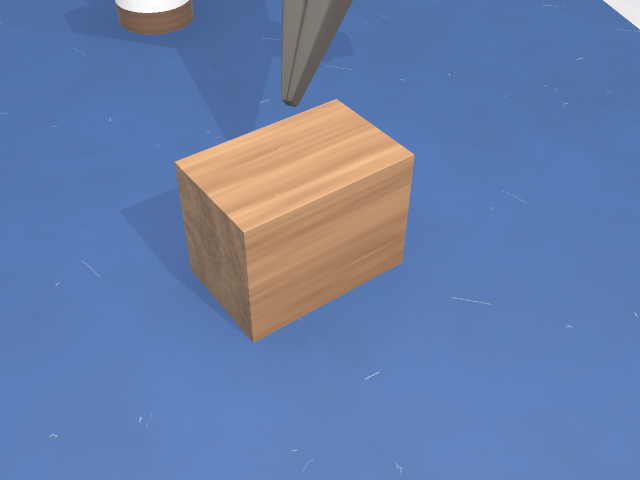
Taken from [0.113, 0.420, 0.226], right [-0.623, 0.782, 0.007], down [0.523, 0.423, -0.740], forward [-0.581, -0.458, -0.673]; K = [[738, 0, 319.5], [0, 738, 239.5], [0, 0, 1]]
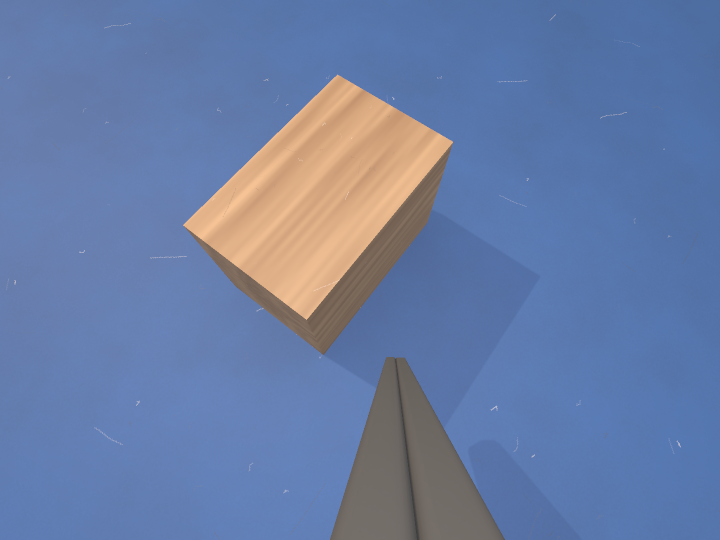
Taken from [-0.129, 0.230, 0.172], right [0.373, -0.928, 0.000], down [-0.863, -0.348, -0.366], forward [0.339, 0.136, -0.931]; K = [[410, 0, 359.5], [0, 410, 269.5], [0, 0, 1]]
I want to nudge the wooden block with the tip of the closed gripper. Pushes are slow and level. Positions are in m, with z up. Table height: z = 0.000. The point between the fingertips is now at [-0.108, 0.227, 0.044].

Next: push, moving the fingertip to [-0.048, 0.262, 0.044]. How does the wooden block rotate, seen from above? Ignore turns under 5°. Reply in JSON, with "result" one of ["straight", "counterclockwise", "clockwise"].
{"result": "counterclockwise"}

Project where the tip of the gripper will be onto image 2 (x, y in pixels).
[362, 178]

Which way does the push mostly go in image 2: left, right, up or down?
up

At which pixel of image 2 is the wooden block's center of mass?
[330, 223]

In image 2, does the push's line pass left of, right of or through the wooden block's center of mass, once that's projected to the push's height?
Right of it

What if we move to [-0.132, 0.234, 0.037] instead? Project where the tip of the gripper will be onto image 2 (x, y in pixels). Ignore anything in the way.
[345, 437]

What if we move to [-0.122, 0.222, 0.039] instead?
[394, 420]
